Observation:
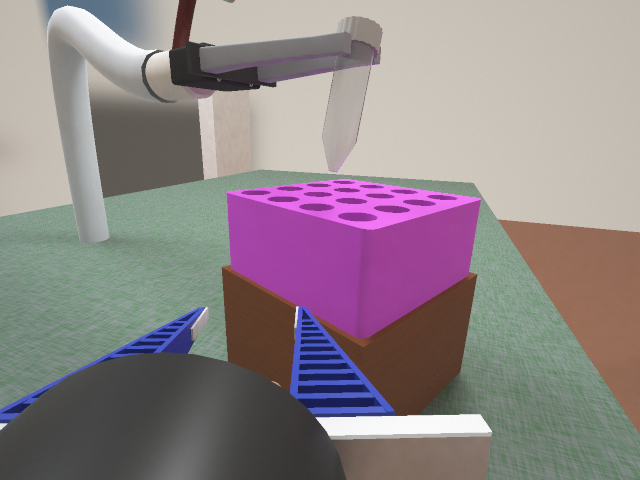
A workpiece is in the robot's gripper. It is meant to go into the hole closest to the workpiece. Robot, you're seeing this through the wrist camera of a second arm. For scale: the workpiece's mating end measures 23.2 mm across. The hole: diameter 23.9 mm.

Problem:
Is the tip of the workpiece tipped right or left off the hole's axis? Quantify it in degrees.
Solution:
9.2° left
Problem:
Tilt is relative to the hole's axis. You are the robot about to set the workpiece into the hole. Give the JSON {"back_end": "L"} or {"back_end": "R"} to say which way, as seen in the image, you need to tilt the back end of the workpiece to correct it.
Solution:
{"back_end": "L"}
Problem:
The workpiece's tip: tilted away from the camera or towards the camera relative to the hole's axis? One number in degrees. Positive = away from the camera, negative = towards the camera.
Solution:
-11.2
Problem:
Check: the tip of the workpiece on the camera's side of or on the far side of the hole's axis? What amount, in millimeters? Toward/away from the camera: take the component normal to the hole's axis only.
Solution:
Hard to tell from this view: probably between 6.0 mm to the camera's side and 8.0 mm to the far side. I'd look again from closer, or from another side.
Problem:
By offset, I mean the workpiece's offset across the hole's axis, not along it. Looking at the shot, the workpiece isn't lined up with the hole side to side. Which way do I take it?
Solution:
Left
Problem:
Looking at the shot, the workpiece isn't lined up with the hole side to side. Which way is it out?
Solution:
Right
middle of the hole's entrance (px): (316, 206)
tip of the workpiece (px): (332, 171)
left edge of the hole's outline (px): (298, 206)
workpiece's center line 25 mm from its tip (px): (340, 133)
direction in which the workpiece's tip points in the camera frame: [-0.19, 0.98, 0.11]
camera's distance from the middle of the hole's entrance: 23.0 cm
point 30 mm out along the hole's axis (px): (317, 161)
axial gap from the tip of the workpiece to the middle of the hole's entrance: 23.4 mm
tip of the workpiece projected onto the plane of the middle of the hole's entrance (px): (331, 206)
